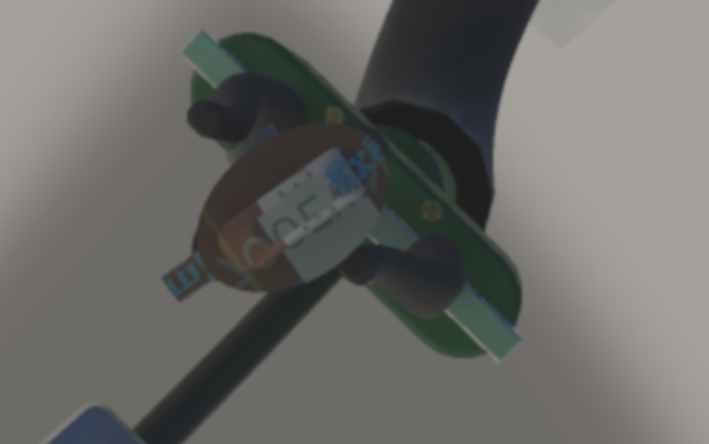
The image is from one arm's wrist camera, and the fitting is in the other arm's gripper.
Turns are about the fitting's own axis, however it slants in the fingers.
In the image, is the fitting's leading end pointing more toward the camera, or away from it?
toward
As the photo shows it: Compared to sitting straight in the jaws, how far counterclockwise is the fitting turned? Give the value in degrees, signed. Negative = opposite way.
-11
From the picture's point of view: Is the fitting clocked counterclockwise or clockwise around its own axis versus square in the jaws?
clockwise
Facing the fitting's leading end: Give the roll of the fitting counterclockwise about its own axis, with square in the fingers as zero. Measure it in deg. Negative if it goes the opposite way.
-11
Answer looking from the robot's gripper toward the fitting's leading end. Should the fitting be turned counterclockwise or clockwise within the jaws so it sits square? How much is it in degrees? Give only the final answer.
11 deg clockwise
